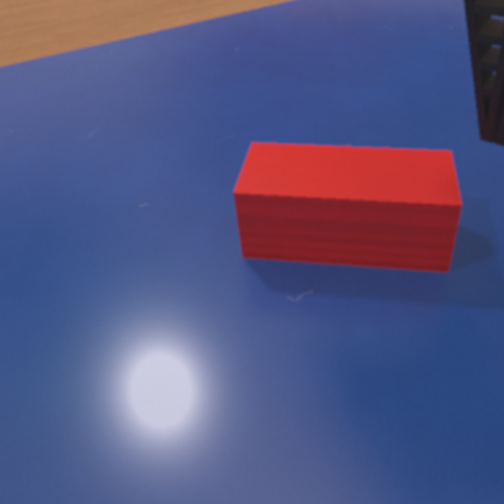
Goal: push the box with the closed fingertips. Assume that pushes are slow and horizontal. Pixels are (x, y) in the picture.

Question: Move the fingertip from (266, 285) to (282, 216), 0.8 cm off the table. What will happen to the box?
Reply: It slides, and turns clockwise by about 25° (seen from above).
